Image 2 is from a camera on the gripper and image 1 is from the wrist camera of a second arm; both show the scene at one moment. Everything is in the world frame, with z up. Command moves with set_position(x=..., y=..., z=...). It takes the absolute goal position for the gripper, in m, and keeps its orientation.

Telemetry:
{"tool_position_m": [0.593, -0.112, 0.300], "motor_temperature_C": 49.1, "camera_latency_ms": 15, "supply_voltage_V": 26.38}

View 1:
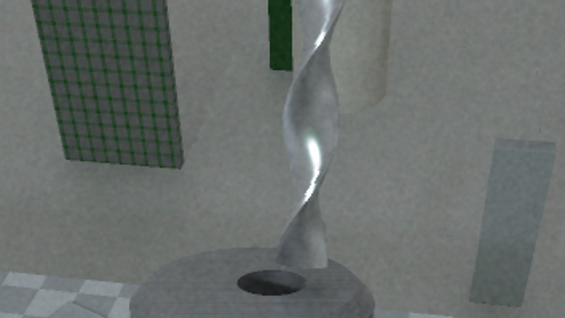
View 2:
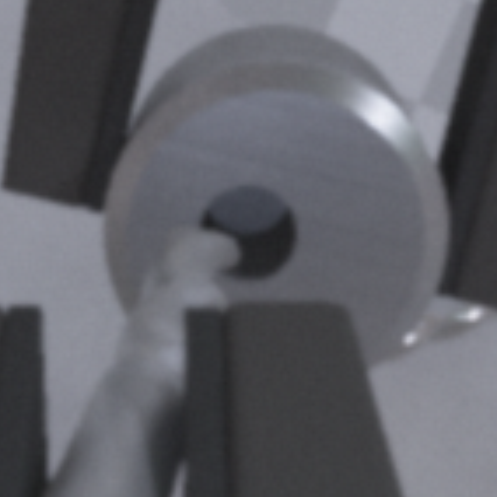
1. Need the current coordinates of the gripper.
[0.593, -0.112, 0.300]
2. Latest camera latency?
15 ms
